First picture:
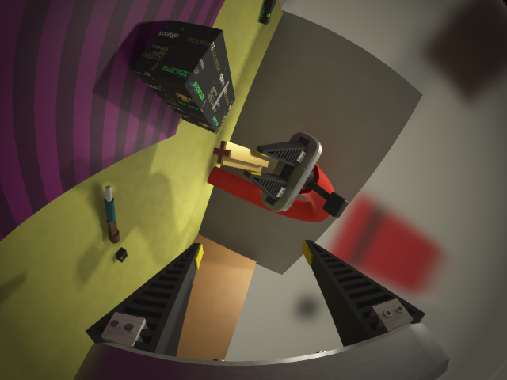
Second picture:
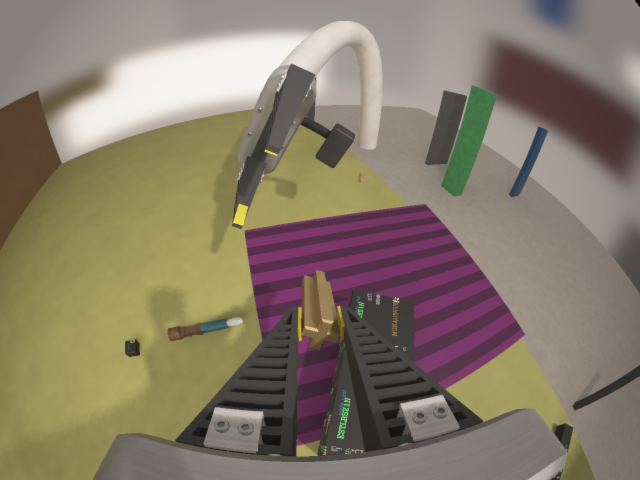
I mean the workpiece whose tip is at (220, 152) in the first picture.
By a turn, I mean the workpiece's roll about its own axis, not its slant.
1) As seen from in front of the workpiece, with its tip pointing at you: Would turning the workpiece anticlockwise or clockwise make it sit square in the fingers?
Clockwise
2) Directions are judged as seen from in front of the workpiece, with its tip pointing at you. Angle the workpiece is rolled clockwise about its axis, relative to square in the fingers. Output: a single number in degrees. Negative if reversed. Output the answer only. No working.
-19
